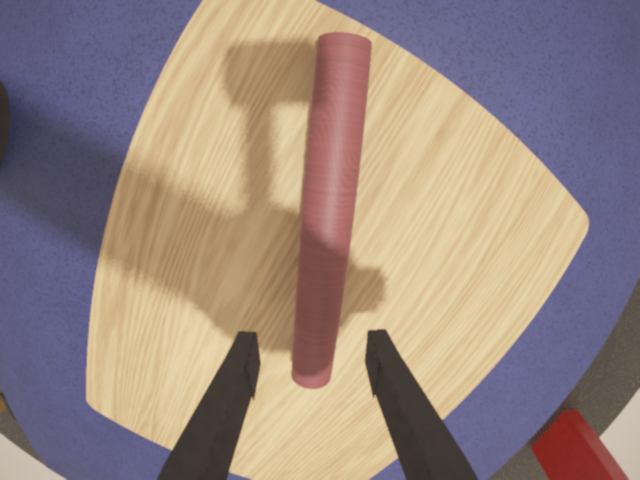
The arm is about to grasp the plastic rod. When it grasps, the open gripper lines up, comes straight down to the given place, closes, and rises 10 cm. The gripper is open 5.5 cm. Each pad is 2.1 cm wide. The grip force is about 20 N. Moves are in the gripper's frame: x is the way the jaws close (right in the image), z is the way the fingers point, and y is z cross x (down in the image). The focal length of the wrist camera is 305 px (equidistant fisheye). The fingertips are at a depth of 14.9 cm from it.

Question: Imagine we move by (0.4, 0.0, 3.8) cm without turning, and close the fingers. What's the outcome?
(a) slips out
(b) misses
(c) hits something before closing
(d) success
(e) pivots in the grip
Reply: d

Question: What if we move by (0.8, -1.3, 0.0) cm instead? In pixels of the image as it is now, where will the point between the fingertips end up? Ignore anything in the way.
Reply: (327, 328)

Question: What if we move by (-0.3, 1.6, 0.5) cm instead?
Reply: (307, 365)

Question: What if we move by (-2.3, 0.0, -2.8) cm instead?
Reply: (260, 387)

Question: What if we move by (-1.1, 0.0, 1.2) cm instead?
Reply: (291, 334)
